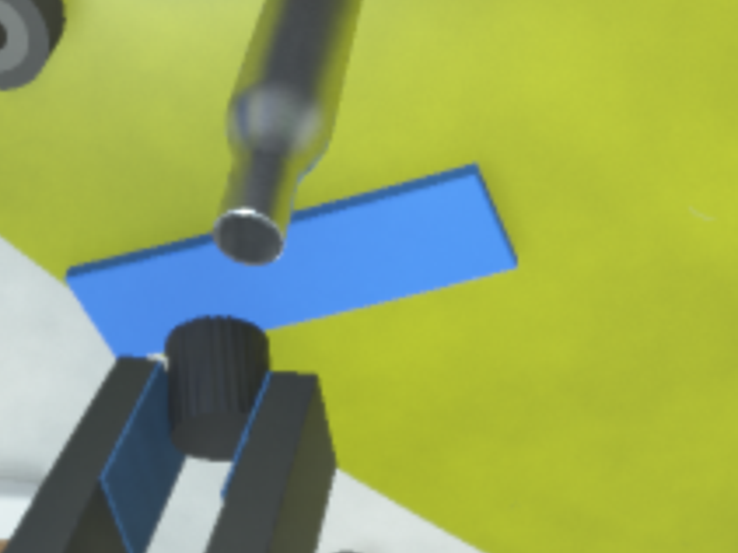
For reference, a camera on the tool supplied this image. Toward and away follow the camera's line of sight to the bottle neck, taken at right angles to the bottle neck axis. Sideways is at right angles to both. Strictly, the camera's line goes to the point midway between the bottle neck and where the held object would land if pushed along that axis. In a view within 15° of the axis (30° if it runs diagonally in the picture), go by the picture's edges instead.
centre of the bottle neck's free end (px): (247, 239)
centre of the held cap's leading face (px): (216, 343)
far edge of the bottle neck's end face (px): (241, 265)
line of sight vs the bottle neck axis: 43°
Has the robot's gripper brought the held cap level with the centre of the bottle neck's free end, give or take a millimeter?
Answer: no
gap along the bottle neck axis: 12.1 mm
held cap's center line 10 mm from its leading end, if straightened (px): (204, 393)
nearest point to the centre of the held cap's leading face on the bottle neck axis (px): (233, 295)
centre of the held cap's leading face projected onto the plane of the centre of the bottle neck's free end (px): (230, 288)
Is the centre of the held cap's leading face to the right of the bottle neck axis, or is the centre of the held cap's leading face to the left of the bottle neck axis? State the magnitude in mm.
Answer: 0.6 mm left
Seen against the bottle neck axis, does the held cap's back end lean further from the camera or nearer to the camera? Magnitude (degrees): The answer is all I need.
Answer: 8° further
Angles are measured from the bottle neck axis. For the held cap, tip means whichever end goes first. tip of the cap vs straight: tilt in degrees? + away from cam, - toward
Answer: -8°
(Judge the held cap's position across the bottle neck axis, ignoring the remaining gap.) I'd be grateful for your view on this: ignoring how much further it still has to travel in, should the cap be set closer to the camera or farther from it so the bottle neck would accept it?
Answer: closer
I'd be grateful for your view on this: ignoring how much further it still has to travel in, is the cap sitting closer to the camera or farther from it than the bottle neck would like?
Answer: farther
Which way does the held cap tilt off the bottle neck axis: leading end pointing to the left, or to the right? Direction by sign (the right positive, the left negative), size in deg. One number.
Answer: -15
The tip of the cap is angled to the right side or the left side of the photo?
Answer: It is angled to the left side.
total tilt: 17°
